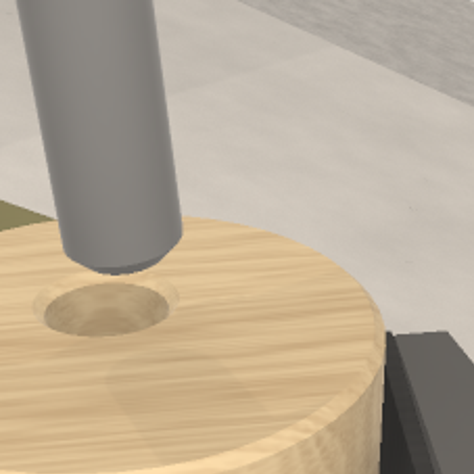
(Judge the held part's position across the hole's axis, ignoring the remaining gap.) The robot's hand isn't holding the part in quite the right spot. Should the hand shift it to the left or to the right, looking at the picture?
It should shift it to the left.
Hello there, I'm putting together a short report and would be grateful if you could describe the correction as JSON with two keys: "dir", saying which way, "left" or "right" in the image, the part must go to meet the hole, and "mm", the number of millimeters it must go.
{"dir": "left", "mm": 2.6}
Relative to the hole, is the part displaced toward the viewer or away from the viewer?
Toward the viewer
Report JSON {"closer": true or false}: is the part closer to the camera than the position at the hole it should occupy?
{"closer": true}
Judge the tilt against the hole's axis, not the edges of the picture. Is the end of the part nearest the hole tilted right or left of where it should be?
right
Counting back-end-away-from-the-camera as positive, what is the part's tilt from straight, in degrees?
-2 degrees
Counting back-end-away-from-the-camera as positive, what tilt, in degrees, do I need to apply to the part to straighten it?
2 degrees
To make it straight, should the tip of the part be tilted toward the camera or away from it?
The tip should be tilted 2° toward the camera.
